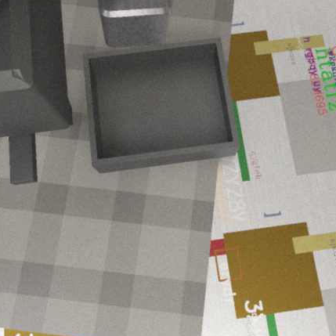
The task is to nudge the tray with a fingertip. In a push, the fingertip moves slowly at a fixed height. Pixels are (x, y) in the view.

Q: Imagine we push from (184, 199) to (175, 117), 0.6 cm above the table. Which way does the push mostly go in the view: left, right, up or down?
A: up

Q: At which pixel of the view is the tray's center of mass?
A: (160, 107)

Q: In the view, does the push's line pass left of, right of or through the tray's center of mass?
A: Right of it

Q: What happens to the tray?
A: It slides, and turns counterclockwise by about 10° (seen from above).
